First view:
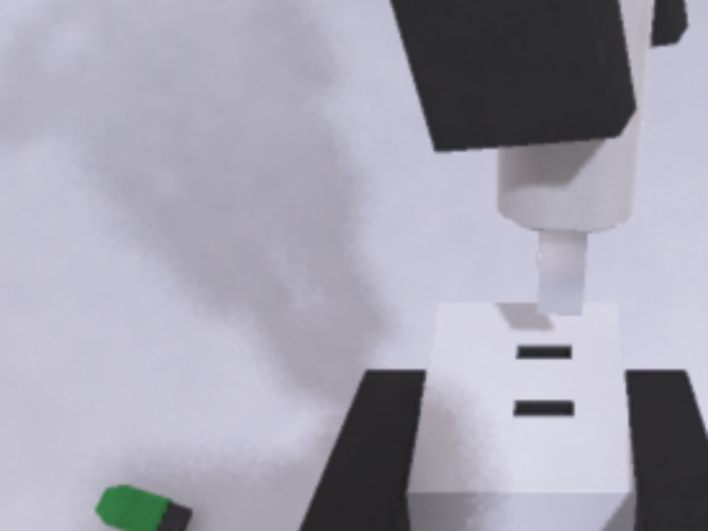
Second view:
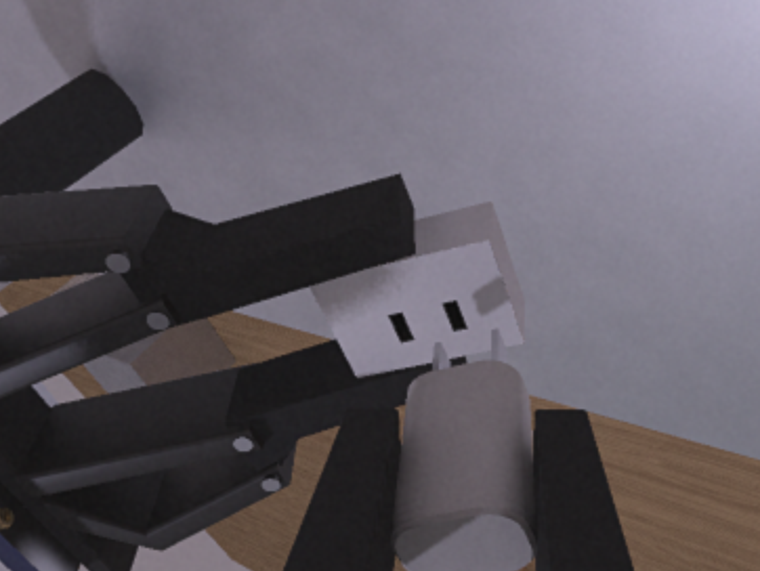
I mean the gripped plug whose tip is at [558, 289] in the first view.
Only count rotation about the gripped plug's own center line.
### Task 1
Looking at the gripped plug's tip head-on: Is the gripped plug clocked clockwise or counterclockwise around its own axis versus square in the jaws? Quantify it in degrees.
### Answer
17° clockwise
